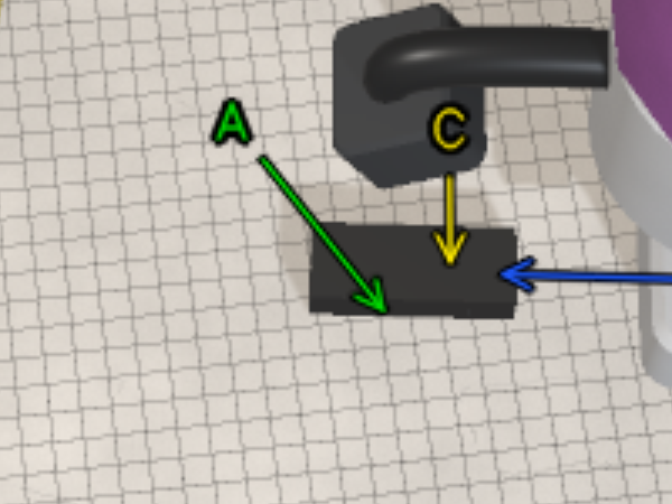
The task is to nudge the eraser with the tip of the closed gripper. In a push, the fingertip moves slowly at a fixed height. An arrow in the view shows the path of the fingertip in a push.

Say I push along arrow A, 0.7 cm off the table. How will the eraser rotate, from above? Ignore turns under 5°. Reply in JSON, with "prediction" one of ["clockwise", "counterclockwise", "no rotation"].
{"prediction": "counterclockwise"}

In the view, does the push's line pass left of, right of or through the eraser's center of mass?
Left of it

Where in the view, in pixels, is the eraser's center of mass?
[412, 270]

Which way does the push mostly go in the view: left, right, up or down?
down
